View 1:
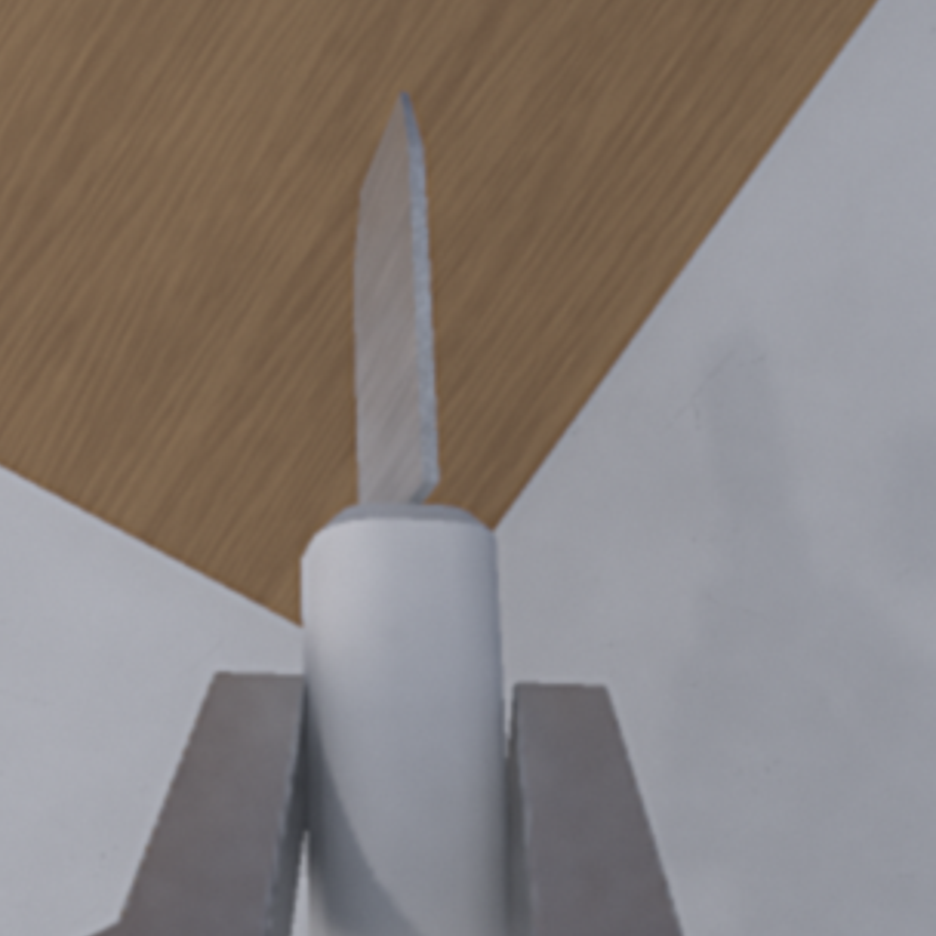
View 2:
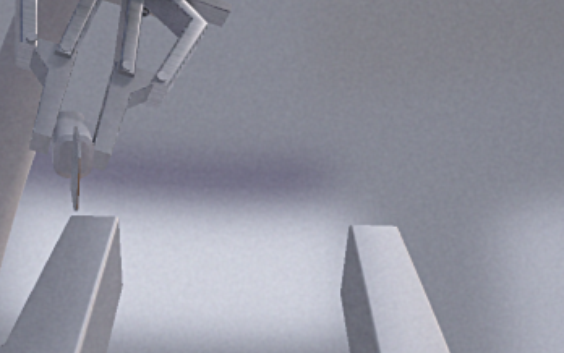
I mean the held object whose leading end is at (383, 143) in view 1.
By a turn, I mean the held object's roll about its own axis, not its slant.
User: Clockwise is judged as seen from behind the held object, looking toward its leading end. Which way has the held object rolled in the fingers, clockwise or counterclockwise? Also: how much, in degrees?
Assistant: Clockwise, 13°
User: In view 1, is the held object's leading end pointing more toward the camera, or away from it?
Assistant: Away
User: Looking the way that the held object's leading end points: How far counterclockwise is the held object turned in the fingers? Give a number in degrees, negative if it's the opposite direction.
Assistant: -13
